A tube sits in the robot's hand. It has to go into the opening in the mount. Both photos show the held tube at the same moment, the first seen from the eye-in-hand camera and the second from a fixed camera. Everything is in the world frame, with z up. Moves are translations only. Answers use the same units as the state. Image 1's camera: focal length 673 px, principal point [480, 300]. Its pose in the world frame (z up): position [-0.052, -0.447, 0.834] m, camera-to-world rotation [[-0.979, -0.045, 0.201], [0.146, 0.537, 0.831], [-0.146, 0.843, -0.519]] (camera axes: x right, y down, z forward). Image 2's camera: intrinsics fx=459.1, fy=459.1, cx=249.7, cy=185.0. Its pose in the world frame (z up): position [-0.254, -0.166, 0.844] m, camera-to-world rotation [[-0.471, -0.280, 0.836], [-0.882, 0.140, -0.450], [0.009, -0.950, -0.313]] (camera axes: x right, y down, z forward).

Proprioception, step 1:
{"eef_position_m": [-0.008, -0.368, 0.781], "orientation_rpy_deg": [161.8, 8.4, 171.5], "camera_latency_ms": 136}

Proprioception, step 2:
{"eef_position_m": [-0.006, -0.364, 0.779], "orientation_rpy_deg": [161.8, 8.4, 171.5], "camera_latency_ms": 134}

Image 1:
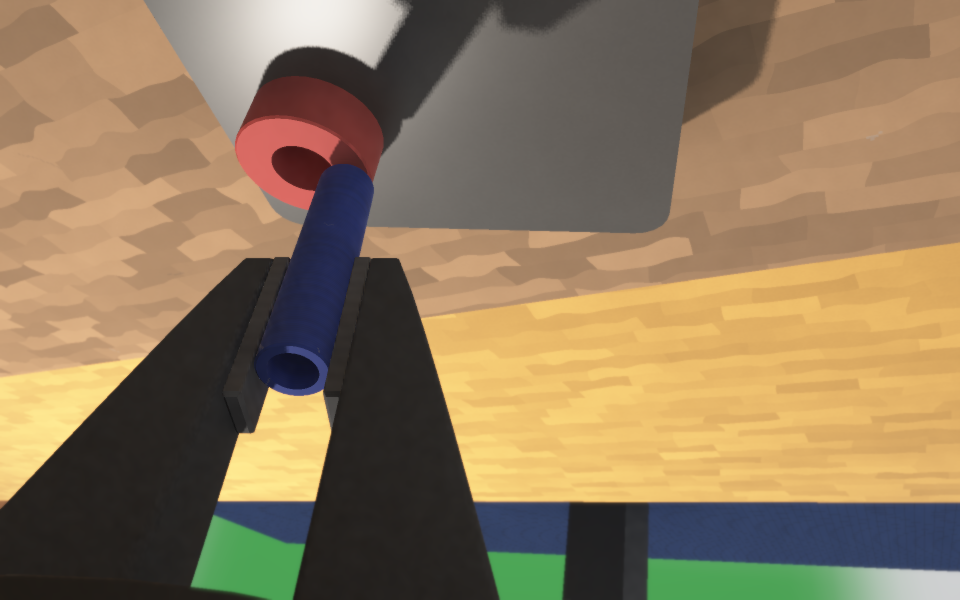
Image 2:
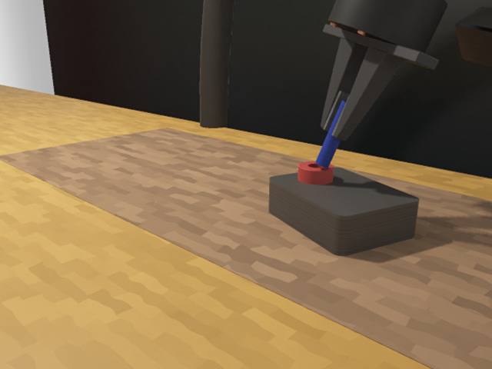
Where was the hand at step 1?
[-0.008, -0.368, 0.781]

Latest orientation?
[161.8, 8.4, 171.5]

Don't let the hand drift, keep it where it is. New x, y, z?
[-0.006, -0.364, 0.779]
